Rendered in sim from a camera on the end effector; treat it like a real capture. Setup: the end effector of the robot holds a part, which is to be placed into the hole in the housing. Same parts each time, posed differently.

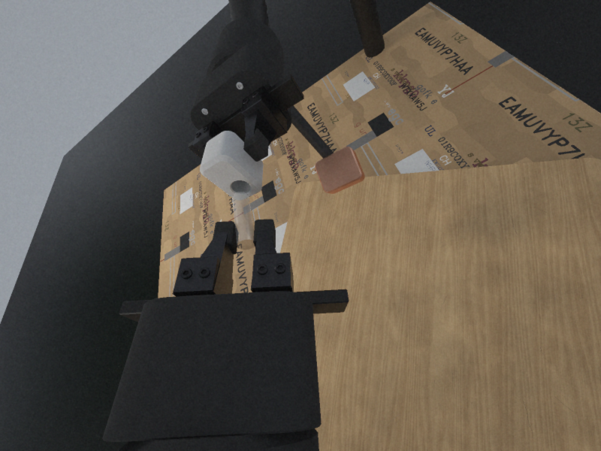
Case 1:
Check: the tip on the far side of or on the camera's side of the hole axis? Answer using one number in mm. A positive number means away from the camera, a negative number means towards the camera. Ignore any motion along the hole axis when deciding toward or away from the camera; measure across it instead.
+0.4
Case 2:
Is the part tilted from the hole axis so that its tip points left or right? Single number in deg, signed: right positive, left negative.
-10
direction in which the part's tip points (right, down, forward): [-0.23, -0.79, 0.57]

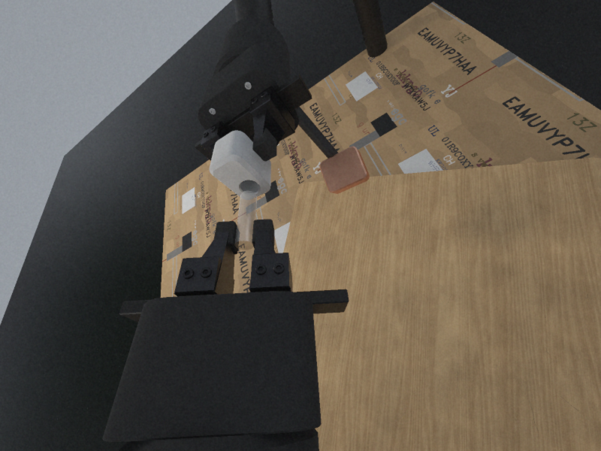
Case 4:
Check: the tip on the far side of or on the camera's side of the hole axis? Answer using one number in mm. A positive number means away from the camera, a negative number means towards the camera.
0.0
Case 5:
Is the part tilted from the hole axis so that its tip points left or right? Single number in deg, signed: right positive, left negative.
0
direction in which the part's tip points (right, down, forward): [-0.04, -0.83, 0.56]

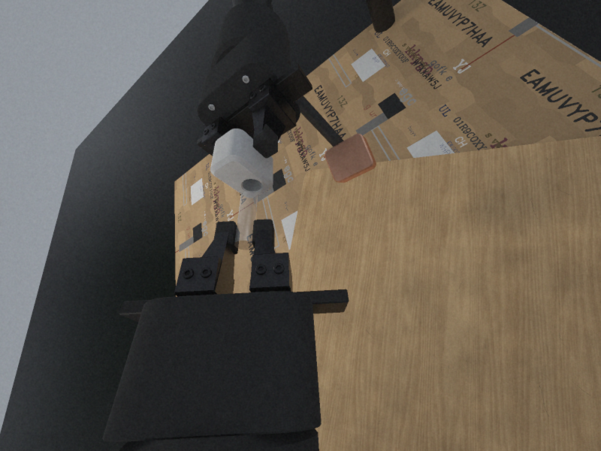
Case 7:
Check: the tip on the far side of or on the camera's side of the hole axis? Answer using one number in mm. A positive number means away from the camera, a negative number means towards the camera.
+1.5
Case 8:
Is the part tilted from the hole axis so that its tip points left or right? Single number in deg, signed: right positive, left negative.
+2
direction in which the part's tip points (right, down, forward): [-0.04, -0.82, 0.57]

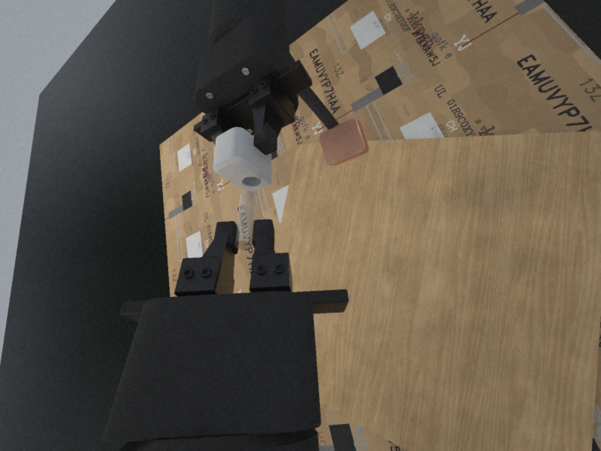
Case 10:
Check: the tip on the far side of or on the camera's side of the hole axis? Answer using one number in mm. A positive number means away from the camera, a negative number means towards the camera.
-7.3
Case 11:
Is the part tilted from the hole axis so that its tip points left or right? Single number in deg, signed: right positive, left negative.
+2
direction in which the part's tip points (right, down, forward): [-0.04, -0.83, 0.56]

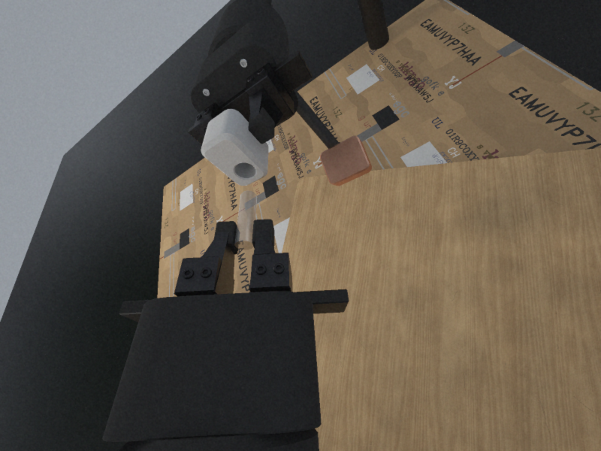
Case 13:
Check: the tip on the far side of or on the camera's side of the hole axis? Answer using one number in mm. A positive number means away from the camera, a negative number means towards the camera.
+13.2
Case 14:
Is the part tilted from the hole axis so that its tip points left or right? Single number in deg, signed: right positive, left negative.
0
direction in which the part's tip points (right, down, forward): [-0.04, -0.83, 0.56]

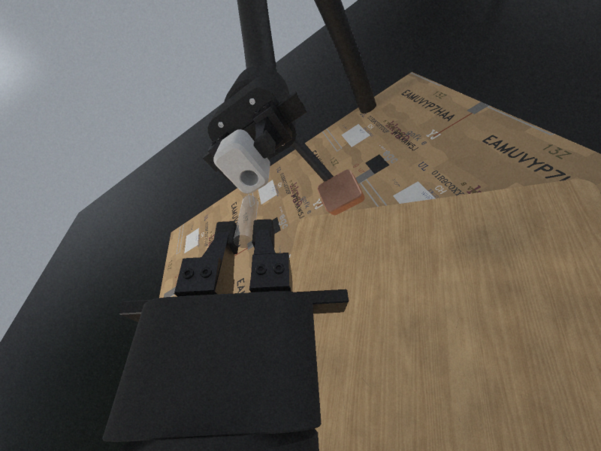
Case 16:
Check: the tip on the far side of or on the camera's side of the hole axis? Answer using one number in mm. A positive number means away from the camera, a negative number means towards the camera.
+2.6
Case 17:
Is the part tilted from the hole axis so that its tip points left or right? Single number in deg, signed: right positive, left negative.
0
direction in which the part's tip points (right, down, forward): [-0.04, -0.68, 0.74]
